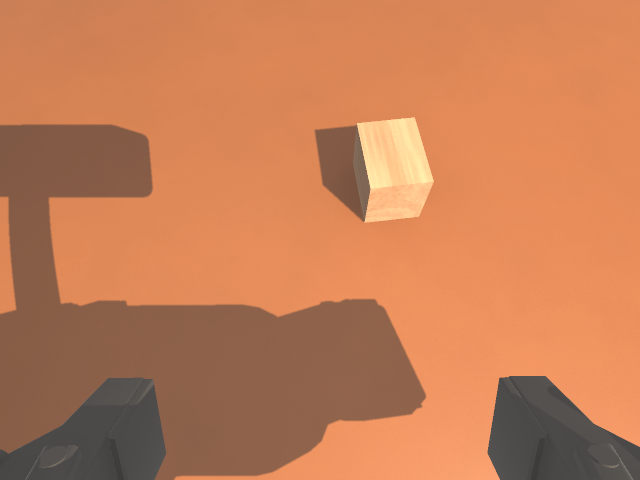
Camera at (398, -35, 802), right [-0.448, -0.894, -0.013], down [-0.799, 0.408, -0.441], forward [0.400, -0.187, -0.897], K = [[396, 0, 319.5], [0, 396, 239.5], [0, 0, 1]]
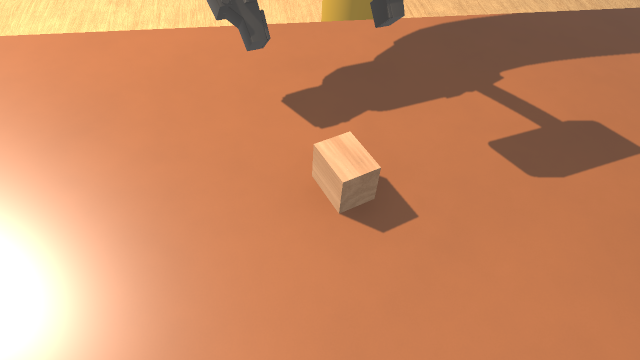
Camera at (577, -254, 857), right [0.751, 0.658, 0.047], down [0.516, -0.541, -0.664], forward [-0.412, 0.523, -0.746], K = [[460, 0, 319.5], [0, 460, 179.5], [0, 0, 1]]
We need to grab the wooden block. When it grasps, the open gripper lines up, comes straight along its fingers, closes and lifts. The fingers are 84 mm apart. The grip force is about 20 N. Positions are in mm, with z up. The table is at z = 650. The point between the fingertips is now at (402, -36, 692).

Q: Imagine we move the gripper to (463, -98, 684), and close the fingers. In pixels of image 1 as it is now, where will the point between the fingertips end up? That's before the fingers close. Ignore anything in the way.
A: (400, 169)

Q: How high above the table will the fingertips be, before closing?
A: 34 mm

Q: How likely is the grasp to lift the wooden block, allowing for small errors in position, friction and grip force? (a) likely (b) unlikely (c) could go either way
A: b

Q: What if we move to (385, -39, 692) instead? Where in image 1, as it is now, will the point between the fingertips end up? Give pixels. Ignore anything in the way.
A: (367, 479)

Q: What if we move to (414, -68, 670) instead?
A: (393, 337)
